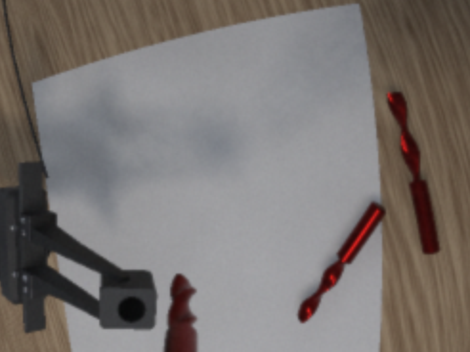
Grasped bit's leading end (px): (183, 283)
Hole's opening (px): (131, 309)
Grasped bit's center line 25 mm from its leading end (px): (183, 303)
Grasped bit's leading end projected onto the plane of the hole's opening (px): (181, 278)
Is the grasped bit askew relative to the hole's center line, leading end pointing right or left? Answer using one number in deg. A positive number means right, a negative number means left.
8.7
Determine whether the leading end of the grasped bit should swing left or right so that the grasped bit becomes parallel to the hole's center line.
Left
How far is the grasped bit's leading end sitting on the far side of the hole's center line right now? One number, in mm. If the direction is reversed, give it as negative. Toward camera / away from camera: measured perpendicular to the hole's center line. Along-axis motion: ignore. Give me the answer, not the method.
-10
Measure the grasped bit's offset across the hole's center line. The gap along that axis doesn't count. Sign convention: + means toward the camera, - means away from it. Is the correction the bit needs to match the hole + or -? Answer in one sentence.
The correction is -.
